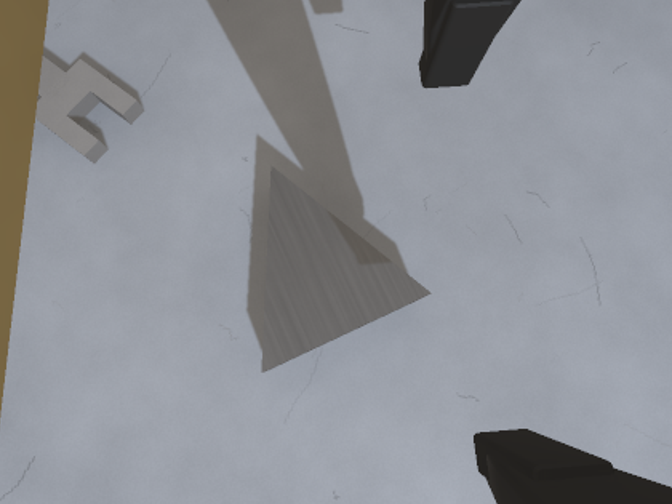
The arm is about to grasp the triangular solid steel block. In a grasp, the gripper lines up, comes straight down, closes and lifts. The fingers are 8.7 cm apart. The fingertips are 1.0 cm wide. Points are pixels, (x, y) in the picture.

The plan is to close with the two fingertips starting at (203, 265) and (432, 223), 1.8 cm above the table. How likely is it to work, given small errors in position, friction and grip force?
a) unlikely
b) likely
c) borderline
c
